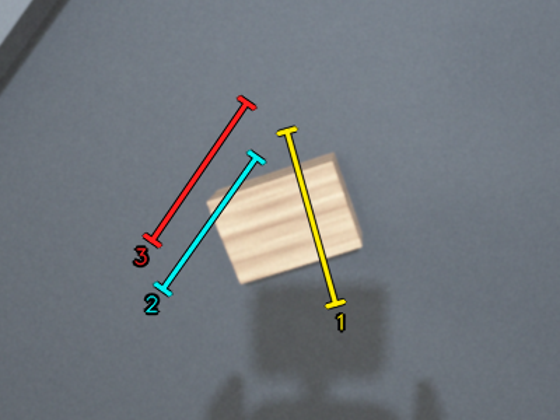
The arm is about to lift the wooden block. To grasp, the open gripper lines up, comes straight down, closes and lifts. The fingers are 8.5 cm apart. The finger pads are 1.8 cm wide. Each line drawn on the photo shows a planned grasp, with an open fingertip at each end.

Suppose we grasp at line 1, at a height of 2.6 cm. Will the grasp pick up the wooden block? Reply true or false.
false
